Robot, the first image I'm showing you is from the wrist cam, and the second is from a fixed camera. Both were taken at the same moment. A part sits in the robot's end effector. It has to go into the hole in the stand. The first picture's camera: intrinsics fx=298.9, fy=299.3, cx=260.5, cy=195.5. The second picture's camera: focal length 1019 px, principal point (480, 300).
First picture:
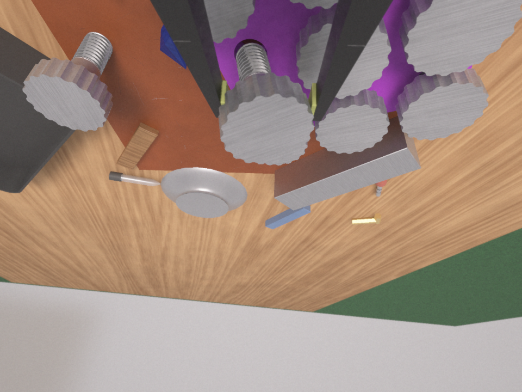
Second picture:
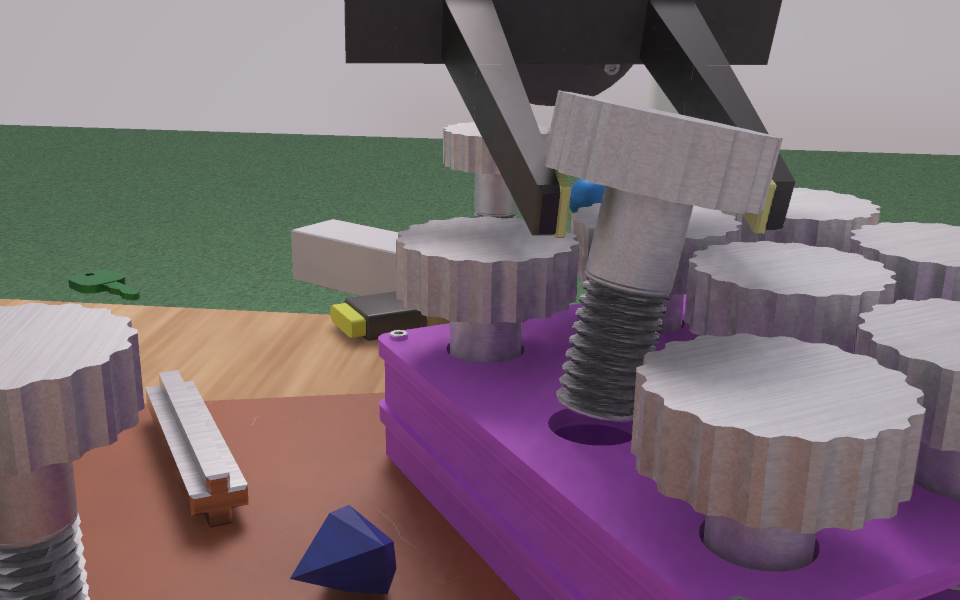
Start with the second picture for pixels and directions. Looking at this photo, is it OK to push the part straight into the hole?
Not yet. Tilt the part's tail end 10° left and 6° toward the camera, pivoting on its leading end. Shift the part 1 mm toward the camera. Then push it straight in.
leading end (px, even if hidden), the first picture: (251, 57)
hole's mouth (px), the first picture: (250, 54)
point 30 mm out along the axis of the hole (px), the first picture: (247, 86)
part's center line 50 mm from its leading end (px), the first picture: (262, 111)
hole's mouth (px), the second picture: (595, 424)
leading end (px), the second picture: (597, 407)
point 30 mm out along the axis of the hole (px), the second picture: (601, 299)
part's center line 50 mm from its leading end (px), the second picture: (649, 192)
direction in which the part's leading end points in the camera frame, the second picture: [-0.20, 0.95, 0.23]
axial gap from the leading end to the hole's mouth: 4 mm
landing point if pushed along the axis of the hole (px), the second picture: (596, 422)
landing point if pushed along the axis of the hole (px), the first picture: (251, 53)
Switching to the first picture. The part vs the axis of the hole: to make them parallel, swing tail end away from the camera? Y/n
yes
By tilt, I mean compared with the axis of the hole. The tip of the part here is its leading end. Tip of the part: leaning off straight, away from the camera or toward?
Away
